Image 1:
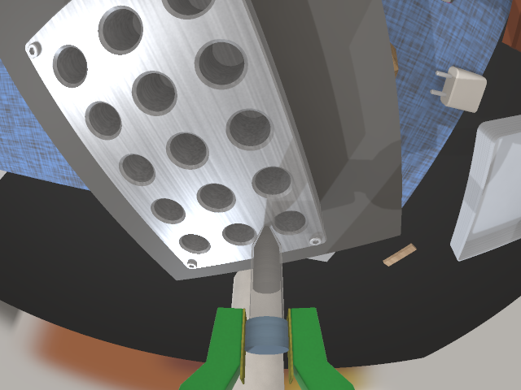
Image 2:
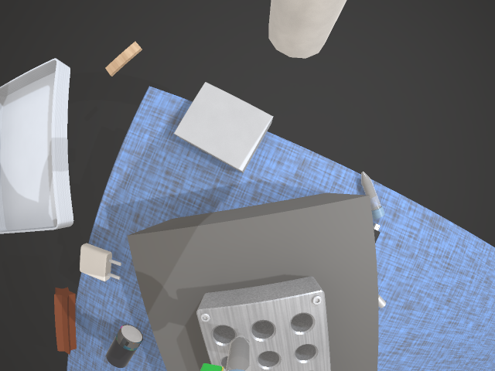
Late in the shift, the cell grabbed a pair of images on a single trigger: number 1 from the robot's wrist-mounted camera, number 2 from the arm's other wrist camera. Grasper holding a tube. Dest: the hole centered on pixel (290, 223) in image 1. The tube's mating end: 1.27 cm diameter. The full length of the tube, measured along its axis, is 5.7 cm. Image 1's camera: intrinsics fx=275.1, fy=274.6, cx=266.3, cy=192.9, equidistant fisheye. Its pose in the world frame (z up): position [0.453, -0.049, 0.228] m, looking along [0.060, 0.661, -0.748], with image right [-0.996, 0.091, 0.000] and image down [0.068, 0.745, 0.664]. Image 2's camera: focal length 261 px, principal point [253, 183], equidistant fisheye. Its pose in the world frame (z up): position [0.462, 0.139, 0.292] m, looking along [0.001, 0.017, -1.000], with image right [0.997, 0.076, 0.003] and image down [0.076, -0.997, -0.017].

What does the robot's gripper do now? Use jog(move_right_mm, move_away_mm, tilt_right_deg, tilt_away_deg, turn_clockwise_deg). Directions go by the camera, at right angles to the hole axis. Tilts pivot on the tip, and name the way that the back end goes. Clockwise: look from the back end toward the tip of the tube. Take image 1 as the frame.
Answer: jog(10.8, -0.9, 0, -3, 0)
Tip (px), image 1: [266, 226]
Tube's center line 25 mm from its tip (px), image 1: [266, 274]
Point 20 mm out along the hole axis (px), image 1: [293, 259]
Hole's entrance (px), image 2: [223, 335]
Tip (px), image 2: [240, 336]
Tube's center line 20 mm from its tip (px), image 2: [239, 353]
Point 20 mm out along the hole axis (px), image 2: [220, 353]
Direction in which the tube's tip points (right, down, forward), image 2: [-0.01, 0.06, 1.00]
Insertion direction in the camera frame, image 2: [0.00, 0.02, 1.00]
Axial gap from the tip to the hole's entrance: 0.2 mm
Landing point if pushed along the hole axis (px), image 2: [240, 336]
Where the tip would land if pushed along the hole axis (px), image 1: [266, 225]
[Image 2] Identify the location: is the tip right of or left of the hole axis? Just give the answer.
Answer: Right
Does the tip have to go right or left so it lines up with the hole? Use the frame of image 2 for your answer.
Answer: Left
